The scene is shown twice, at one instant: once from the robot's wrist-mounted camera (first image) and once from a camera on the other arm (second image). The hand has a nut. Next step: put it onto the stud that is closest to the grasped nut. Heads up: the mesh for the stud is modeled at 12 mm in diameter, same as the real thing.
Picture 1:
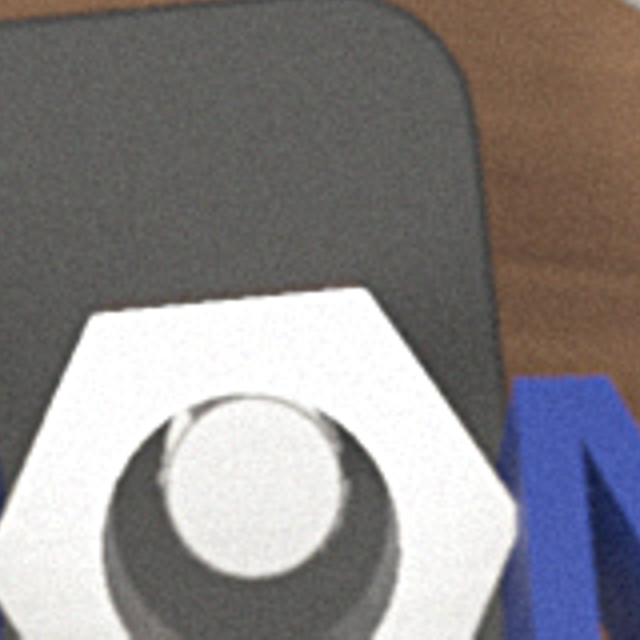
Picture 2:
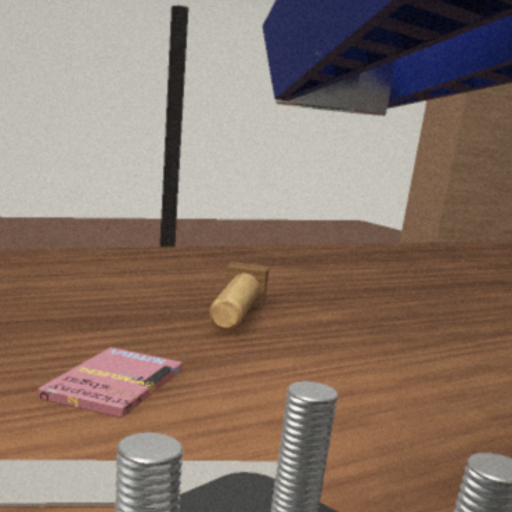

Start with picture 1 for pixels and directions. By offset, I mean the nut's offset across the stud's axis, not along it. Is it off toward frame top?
Yes

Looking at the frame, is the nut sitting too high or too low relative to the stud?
Too high

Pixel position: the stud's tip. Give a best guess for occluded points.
(254, 487)

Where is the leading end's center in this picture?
(250, 510)

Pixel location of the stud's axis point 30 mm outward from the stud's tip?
(256, 559)

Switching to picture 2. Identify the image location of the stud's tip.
(312, 390)

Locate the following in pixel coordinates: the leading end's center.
(329, 109)

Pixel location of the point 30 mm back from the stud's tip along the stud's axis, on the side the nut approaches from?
(333, 257)

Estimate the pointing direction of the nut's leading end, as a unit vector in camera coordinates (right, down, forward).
[-0.10, 0.91, 0.41]

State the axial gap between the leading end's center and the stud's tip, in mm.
57.9

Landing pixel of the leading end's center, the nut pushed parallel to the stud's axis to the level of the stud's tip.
(292, 381)

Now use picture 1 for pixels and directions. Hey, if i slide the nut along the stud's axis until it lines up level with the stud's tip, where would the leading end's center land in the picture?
(248, 386)

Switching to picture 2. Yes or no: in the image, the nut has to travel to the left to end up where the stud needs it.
No

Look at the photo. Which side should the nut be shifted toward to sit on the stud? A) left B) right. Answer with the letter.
B
